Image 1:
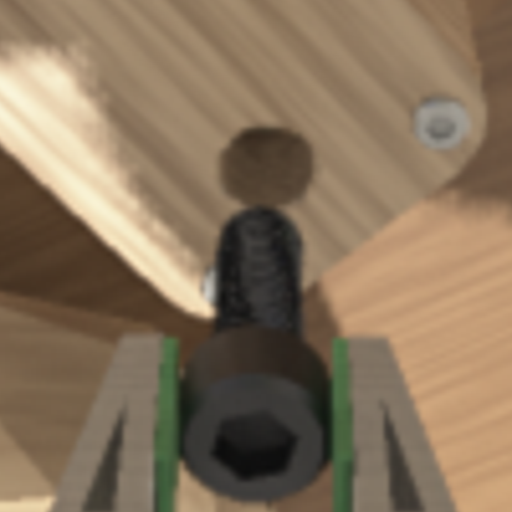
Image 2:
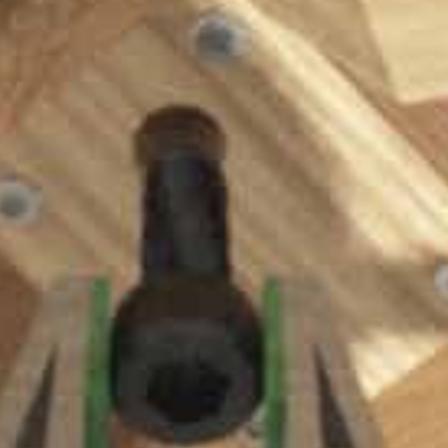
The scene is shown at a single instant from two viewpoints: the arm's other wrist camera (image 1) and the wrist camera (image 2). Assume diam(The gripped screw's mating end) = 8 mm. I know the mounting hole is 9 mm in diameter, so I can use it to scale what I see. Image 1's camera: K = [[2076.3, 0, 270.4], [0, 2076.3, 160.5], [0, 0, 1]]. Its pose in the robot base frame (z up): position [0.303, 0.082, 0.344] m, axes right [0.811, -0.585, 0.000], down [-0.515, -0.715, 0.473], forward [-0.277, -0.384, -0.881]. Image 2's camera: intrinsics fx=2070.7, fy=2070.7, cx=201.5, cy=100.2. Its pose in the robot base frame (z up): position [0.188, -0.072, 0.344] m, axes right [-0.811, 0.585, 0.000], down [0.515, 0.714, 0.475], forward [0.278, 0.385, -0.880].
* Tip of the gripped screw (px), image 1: (260, 241)
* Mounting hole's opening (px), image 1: (266, 170)
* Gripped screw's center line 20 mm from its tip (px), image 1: (256, 364)
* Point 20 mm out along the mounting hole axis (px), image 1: (266, 281)
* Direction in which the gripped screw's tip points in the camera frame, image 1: [0.01, -0.47, 0.88]
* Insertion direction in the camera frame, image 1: [0.00, -0.47, 0.88]
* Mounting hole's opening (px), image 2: (180, 148)
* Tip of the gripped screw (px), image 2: (185, 184)
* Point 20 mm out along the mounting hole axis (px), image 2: (178, 262)
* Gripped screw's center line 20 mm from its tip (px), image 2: (186, 308)
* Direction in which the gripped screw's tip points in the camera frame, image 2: [-0.01, -0.48, 0.88]
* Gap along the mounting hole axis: 10 mm
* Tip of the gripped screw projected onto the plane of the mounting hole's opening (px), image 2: (185, 131)
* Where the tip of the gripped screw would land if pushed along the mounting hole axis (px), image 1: (260, 188)
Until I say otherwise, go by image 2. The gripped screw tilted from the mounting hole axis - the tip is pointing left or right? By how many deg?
1° left
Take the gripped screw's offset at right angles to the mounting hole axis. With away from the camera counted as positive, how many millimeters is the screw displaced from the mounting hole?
-2 mm
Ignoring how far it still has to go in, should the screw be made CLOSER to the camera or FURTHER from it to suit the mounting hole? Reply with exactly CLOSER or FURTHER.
FURTHER
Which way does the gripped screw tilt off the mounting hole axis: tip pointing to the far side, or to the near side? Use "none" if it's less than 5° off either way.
none
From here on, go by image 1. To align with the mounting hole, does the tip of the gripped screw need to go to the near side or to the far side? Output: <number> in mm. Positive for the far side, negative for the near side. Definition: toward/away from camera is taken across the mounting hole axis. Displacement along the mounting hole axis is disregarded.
-2
